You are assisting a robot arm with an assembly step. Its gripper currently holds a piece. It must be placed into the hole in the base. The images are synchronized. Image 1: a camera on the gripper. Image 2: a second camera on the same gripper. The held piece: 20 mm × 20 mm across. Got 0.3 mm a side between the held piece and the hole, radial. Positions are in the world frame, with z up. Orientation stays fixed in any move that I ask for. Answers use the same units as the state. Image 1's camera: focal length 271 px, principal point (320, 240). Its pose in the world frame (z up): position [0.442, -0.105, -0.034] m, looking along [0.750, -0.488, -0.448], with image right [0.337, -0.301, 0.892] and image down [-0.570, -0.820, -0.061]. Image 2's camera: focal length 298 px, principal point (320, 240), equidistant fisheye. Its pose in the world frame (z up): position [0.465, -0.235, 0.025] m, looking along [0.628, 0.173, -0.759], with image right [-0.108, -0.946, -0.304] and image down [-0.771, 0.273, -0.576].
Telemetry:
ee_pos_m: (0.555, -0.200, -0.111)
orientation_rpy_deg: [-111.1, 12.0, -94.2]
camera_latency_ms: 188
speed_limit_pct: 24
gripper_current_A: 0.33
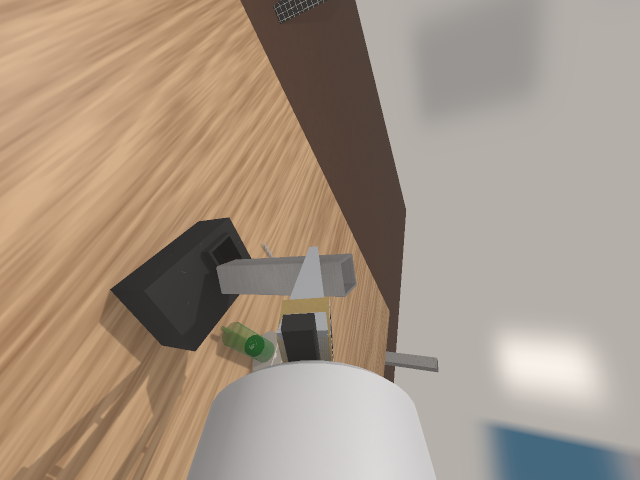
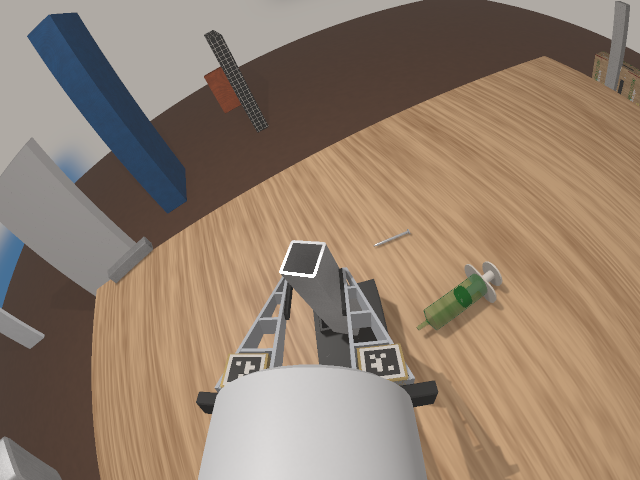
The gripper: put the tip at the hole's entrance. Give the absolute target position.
(0.565, -0.189, -0.114)
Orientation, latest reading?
[-111.1, 12.0, -94.2]
